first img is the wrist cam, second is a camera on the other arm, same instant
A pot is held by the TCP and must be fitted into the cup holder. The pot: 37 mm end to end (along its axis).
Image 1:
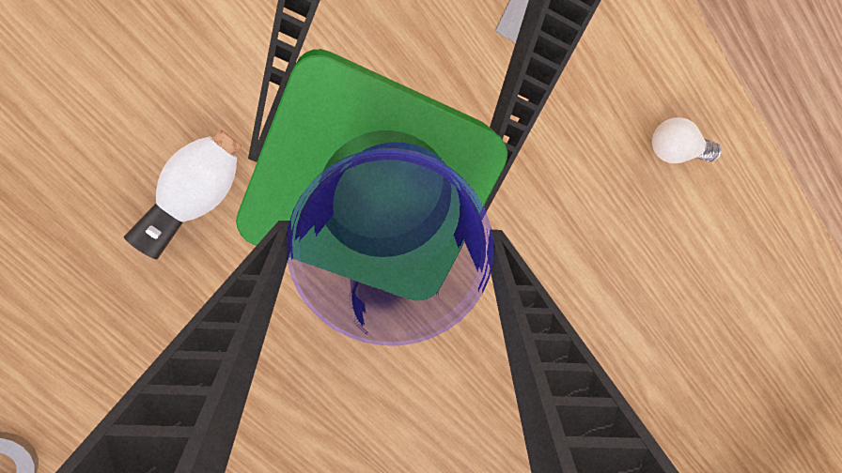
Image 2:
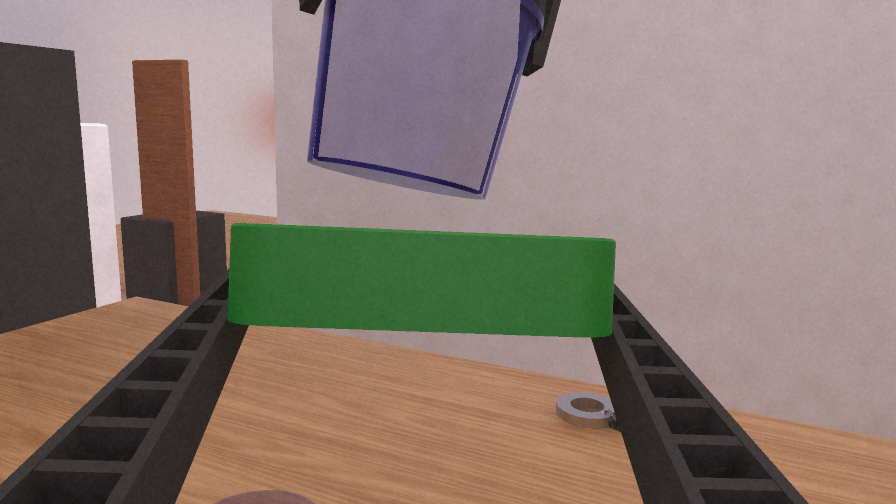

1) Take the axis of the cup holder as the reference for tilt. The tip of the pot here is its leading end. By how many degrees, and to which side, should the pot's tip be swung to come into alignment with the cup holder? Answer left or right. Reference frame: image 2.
9 degrees, right

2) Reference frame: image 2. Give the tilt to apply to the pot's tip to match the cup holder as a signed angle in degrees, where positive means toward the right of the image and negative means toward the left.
+9°

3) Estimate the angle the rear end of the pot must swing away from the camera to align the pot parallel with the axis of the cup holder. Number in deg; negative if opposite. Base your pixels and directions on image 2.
1

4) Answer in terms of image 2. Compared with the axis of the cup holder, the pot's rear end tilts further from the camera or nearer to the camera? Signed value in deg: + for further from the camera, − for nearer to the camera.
-1
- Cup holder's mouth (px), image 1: (385, 196)
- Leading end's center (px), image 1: (396, 208)
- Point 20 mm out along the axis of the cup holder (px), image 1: (391, 221)
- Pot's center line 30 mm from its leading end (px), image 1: (391, 243)
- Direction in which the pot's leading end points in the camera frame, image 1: [0.00, -0.31, 0.95]
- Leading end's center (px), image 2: (397, 181)
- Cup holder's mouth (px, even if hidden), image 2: (405, 231)
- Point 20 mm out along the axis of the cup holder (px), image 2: (409, 134)
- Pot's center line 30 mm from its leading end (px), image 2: (426, 35)
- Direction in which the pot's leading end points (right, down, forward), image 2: [-0.20, 0.98, 0.03]
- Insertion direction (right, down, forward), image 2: [-0.04, 1.00, 0.02]
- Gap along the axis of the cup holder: 10.2 mm
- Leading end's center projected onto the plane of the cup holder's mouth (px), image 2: (395, 231)
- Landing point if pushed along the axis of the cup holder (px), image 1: (393, 196)

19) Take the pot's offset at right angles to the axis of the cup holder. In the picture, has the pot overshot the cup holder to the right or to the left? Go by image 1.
It has overshot to the right.
